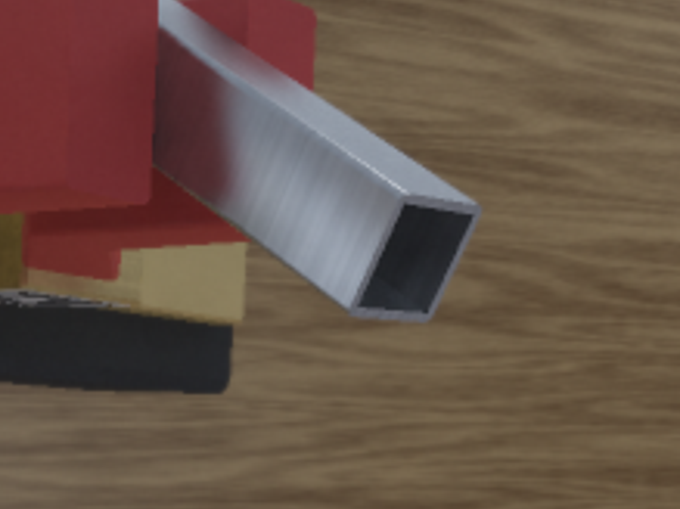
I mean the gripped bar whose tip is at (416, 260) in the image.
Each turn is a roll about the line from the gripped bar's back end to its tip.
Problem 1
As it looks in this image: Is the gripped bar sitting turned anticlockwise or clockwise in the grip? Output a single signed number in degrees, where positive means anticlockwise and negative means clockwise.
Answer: 3.5

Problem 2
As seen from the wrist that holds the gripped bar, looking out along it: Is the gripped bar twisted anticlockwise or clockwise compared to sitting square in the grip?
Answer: Clockwise

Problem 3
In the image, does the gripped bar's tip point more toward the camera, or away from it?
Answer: Toward
